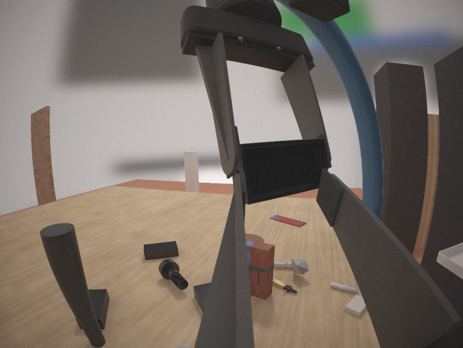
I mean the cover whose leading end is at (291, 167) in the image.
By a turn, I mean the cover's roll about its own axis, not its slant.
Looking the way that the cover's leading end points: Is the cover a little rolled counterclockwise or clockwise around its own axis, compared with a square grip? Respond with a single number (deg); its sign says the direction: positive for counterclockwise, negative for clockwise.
-6
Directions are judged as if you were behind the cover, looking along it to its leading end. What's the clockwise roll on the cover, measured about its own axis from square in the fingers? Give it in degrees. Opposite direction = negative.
6
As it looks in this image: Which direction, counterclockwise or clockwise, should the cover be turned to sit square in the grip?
clockwise
